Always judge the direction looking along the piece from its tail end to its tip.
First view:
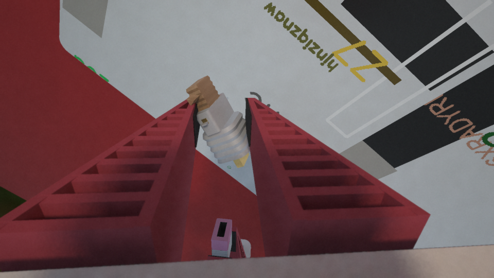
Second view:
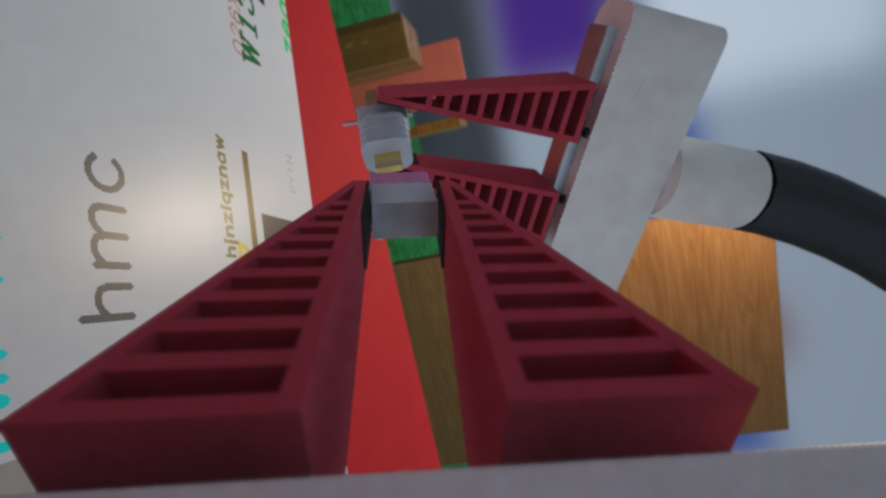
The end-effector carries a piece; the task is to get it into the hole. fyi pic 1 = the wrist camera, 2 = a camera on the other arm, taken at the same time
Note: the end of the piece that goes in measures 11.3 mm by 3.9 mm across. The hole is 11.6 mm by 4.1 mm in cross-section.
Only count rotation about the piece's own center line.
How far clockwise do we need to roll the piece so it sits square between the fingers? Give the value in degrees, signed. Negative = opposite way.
-23
